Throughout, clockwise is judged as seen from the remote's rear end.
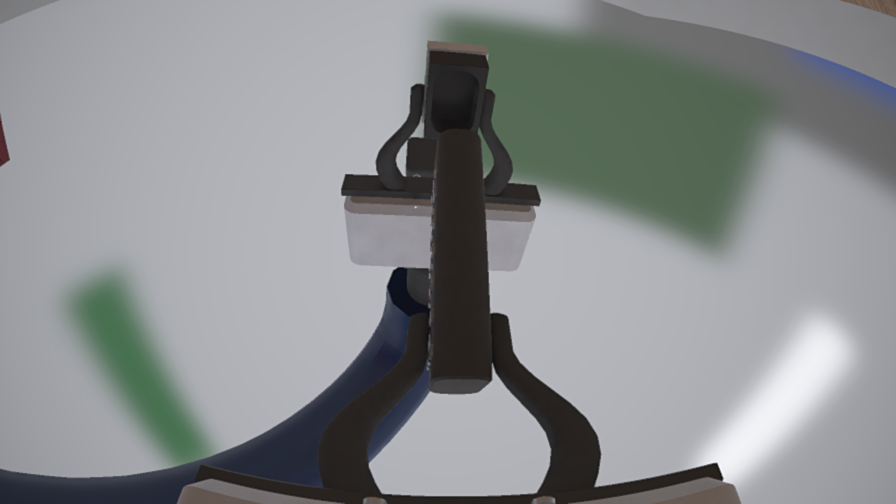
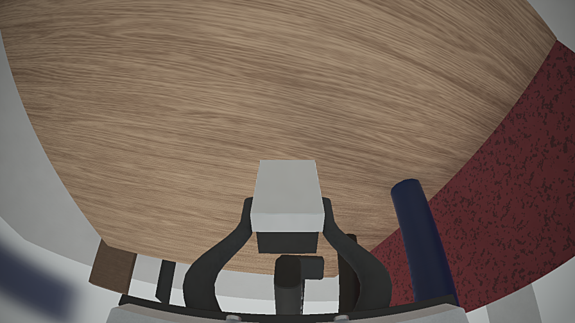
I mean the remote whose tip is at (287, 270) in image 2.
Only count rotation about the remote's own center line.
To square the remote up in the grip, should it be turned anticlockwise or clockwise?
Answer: Anticlockwise

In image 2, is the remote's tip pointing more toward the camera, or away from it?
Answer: Toward

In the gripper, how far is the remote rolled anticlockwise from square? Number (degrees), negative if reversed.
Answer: -7
